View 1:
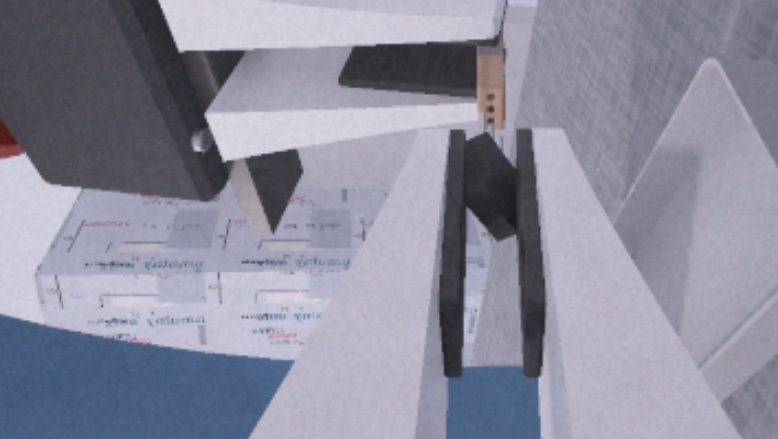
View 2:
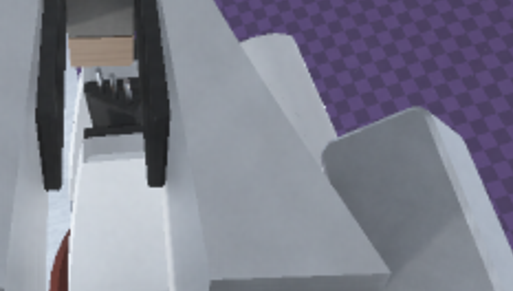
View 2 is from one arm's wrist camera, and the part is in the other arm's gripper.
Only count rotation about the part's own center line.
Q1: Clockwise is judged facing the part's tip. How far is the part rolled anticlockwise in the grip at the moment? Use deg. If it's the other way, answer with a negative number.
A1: -30
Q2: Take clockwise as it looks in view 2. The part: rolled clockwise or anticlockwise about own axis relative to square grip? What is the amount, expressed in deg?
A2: clockwise, 30°
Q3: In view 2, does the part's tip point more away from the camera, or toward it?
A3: toward
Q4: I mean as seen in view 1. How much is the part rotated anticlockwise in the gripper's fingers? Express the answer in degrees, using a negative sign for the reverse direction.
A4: 30
